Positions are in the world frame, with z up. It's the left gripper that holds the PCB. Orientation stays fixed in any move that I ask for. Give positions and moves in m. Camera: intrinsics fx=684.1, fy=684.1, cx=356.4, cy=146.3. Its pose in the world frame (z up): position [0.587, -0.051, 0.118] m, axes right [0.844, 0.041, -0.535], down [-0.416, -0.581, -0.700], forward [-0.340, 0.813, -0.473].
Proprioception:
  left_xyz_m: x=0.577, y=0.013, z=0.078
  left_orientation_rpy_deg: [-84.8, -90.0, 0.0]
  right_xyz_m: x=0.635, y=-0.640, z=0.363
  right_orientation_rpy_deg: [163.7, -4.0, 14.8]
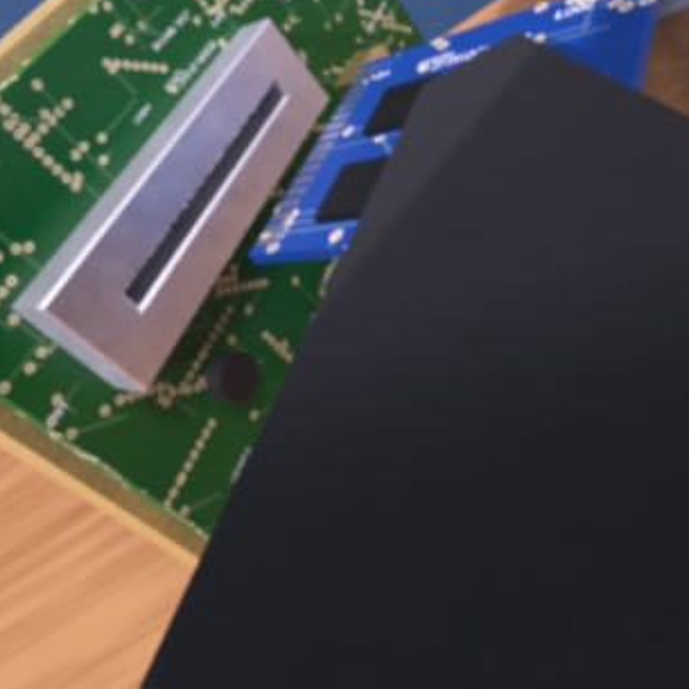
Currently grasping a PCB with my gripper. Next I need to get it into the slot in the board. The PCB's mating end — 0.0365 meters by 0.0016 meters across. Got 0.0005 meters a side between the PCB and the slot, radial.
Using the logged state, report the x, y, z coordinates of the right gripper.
x=0.635, y=-0.640, z=0.363
